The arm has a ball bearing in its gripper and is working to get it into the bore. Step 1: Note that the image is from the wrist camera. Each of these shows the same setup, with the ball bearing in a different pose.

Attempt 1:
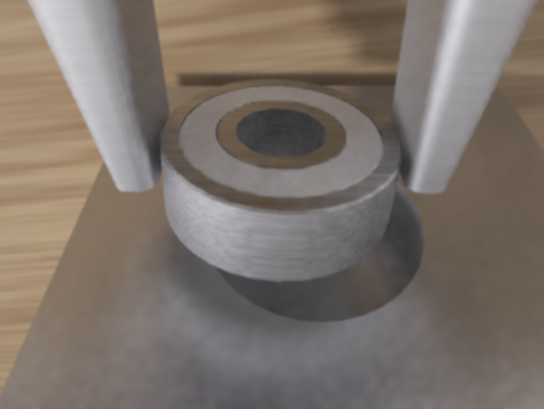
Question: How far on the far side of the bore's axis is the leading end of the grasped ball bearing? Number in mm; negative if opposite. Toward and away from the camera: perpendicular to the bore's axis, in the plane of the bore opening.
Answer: +0.5
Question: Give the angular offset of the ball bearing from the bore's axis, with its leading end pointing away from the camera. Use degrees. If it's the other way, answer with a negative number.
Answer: -7
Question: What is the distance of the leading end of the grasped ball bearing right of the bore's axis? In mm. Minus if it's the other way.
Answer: -5.3
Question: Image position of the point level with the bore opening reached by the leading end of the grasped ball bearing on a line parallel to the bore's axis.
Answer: (277, 214)

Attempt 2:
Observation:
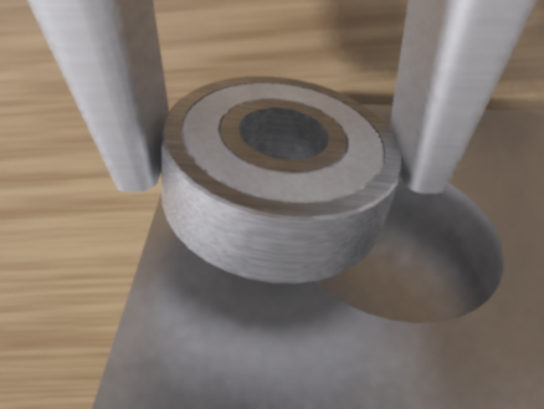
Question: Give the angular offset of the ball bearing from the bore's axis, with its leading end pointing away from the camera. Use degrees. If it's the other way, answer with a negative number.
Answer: -1
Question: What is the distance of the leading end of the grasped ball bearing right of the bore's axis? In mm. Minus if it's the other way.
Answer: -17.1
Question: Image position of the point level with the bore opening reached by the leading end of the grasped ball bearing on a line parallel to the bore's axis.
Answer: (272, 217)

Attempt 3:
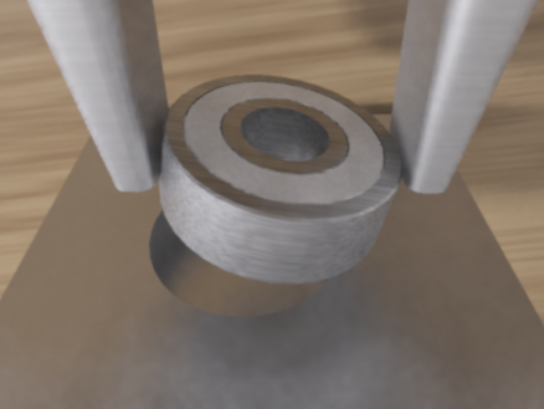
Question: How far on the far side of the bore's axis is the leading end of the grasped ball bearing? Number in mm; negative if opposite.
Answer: -4.6
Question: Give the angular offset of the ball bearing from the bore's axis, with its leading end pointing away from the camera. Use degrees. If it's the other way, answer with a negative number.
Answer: +1
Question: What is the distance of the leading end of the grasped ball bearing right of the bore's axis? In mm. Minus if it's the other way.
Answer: +4.1
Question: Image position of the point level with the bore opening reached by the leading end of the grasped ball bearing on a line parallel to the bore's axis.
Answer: (272, 251)

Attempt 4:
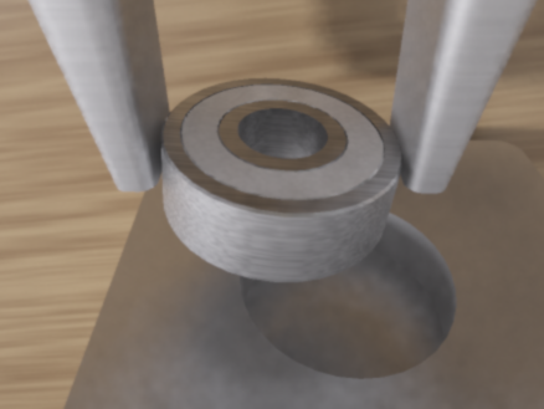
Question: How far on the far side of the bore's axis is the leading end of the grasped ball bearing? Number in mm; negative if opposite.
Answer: +2.4
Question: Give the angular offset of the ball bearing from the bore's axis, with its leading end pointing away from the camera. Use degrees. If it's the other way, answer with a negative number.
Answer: -1
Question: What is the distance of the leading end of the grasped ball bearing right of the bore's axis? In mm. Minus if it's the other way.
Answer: -10.7
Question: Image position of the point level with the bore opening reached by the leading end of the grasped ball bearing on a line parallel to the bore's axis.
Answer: (275, 254)

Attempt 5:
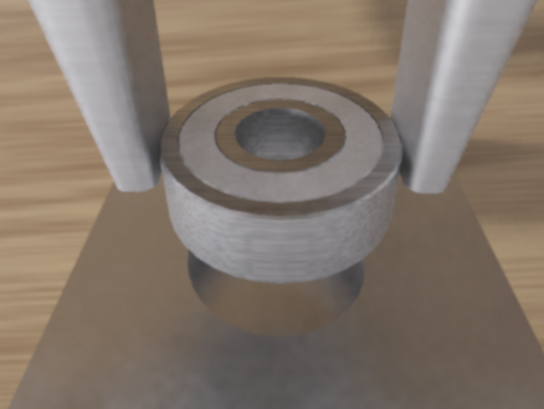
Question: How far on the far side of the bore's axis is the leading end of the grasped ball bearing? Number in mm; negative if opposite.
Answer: -7.2
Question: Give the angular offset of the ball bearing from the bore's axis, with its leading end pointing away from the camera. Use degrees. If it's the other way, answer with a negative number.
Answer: 0
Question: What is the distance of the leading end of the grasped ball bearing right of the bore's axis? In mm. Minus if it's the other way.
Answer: 0.0
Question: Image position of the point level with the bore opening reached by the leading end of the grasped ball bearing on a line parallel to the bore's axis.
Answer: (274, 287)

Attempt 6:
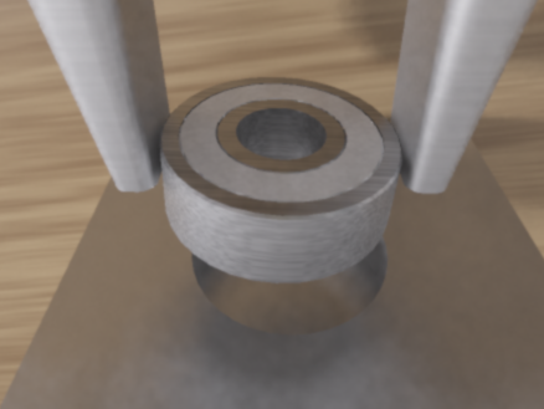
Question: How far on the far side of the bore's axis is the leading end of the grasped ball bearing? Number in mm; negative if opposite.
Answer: -2.9
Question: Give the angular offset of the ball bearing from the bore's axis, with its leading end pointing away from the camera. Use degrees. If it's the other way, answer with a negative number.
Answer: 0
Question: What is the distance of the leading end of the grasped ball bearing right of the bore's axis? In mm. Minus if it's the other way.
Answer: -1.9
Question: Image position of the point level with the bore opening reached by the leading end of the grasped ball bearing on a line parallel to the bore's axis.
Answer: (277, 258)

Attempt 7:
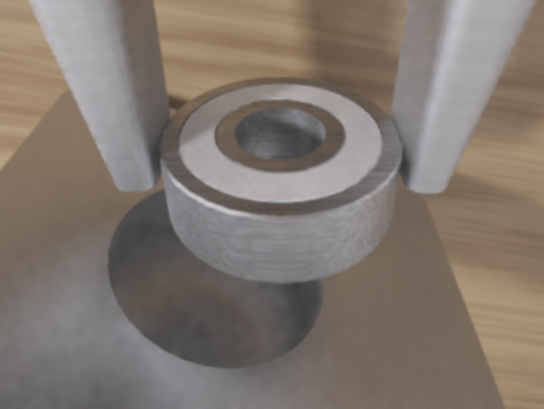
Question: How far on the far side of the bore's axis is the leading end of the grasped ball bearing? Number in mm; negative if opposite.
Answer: +5.4
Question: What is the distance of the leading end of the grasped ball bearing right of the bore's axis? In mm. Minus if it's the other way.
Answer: +4.3
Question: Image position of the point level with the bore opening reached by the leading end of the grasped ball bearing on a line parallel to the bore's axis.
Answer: (257, 243)

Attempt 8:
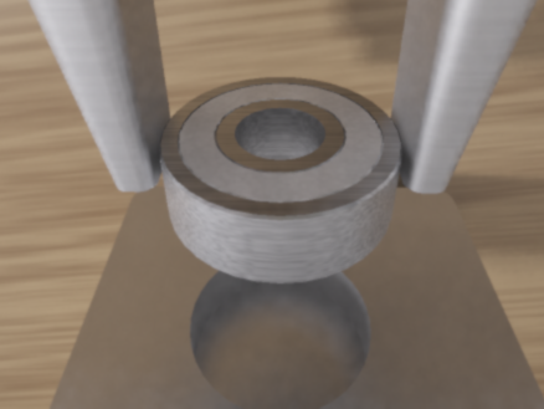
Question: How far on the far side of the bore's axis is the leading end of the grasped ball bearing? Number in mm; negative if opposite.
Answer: 0.0
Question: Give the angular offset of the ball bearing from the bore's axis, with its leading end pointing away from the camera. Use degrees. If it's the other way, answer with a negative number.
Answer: 0
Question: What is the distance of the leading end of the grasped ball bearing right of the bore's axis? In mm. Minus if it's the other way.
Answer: 0.0
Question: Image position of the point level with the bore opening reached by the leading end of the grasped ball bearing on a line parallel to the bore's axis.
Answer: (279, 318)
